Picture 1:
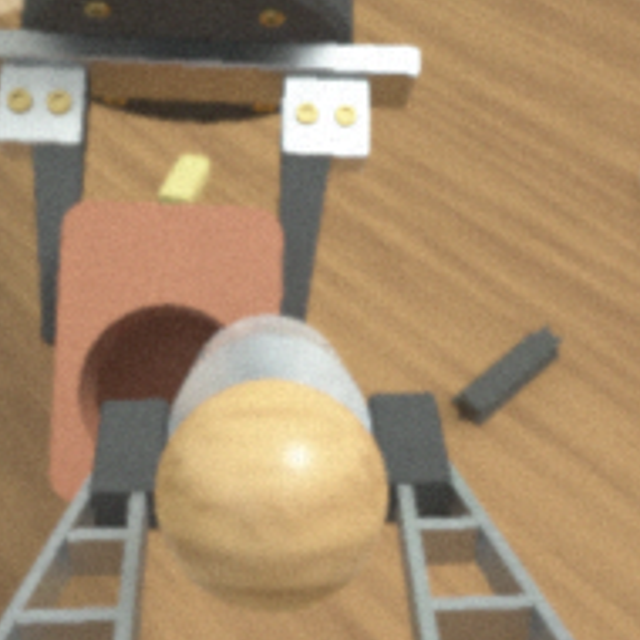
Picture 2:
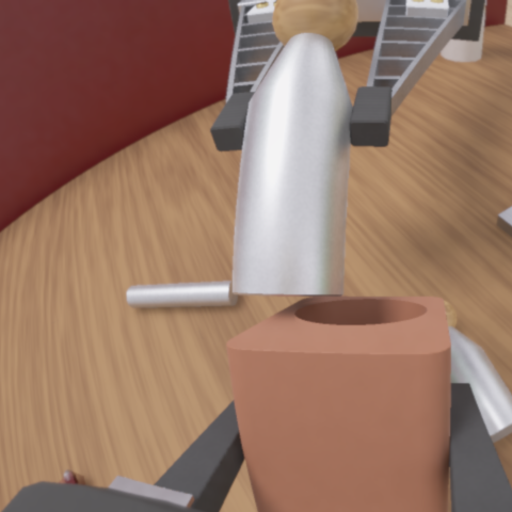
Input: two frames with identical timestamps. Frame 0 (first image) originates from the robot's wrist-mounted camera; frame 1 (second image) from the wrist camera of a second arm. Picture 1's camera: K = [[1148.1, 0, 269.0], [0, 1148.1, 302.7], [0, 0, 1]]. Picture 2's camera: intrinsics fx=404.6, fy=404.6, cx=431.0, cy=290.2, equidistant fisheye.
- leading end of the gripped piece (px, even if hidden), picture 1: (268, 392)
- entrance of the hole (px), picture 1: (166, 391)
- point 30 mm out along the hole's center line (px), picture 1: (155, 391)
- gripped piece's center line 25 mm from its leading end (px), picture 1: (268, 414)
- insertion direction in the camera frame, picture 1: [-0.03, 0.08, 1.00]
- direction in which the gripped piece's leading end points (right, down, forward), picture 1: [-0.01, -0.06, 1.00]
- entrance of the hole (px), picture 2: (360, 310)
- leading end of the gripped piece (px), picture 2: (287, 294)
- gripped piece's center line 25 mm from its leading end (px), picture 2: (292, 194)
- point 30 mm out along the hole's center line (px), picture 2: (359, 184)
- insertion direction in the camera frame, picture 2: [0.00, 0.99, 0.15]
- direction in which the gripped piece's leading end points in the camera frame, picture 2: [-0.02, 1.00, 0.01]
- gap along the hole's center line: 3.7 mm
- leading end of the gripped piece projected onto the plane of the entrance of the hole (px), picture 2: (288, 309)
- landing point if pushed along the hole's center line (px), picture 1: (267, 393)
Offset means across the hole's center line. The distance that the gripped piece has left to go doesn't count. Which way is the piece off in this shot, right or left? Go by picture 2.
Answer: It's off to the left.
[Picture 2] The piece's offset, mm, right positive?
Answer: -17.8 mm
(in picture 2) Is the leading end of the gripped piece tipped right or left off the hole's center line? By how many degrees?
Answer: 3° left
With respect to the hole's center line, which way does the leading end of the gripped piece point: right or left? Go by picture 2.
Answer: left
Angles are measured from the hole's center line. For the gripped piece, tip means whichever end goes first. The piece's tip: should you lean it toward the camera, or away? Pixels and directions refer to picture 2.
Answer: away
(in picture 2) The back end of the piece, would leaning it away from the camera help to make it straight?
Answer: No
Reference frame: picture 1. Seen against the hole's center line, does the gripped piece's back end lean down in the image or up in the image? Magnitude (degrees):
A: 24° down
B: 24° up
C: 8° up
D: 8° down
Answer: D
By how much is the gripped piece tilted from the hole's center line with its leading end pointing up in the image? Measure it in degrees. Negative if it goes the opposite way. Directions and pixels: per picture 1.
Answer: 8
